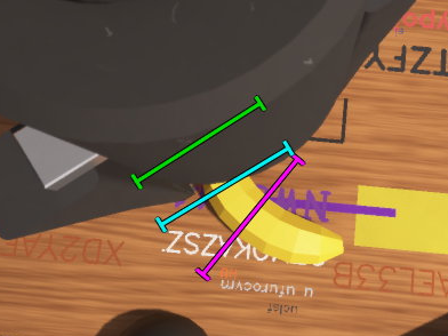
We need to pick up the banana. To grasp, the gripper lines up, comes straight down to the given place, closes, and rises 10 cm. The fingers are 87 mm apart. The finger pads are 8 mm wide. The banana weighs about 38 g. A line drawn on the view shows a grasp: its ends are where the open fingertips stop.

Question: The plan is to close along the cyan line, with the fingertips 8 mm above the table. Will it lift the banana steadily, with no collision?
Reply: Yes
